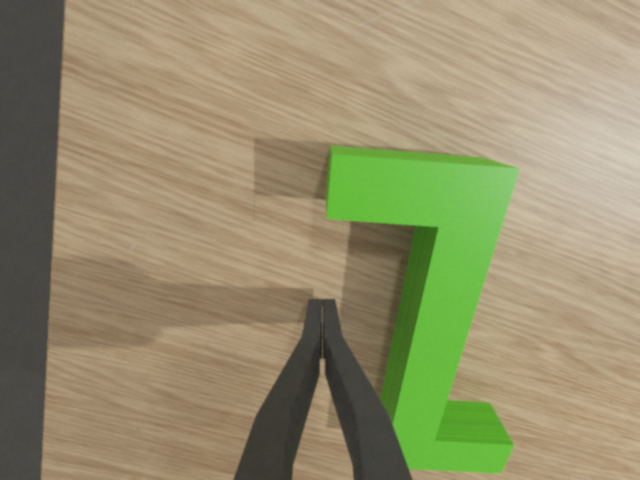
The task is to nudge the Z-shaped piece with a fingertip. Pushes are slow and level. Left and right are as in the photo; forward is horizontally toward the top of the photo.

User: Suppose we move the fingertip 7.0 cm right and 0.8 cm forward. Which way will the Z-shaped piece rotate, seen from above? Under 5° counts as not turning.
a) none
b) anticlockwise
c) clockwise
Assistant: c

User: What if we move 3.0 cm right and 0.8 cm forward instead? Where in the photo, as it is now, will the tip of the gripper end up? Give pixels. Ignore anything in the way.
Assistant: [381, 303]

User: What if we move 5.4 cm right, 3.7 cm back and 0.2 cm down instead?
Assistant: [418, 369]
